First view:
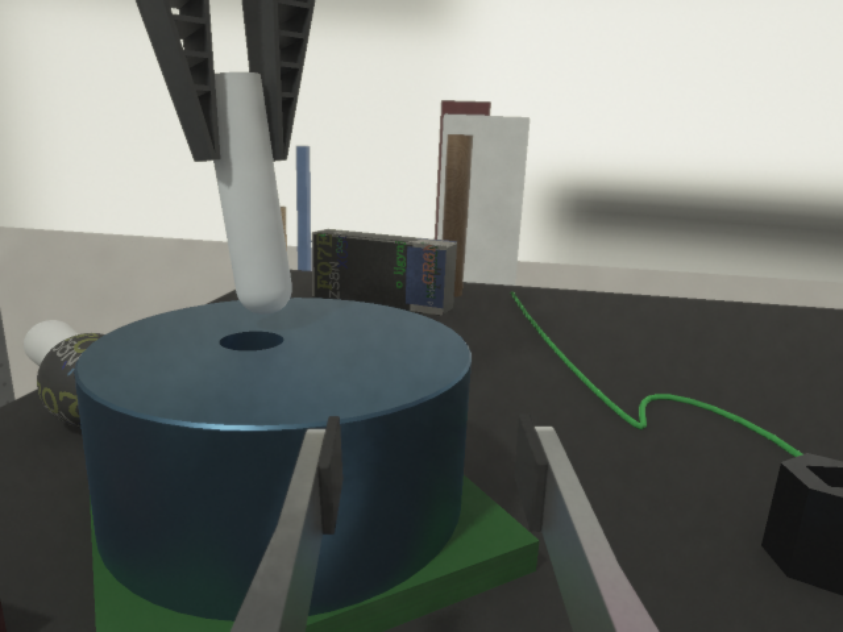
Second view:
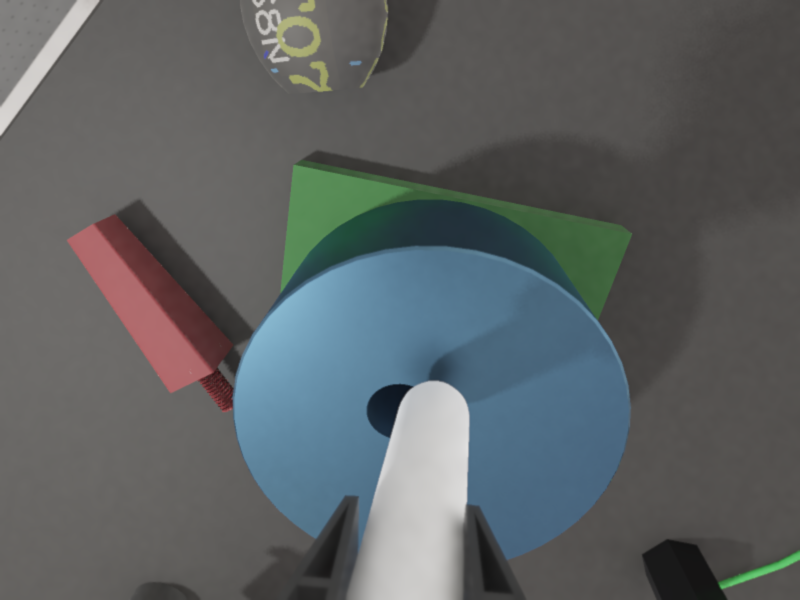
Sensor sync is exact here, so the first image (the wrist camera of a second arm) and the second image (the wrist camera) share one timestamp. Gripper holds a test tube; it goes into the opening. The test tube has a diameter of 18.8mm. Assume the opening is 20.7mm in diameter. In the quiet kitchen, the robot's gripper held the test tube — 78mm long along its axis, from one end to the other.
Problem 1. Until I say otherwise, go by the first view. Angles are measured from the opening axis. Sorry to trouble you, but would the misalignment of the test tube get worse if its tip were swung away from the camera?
No

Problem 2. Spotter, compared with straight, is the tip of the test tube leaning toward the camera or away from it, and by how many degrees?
Toward the camera, 3°

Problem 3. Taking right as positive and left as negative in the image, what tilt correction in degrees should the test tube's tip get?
-7°

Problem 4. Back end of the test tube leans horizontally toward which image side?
Left

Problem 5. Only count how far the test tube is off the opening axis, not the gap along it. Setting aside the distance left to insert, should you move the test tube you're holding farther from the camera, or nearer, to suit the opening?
Nearer

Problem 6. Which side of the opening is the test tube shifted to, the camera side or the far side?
The far side, 13 mm.

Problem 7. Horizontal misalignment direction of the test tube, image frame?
right
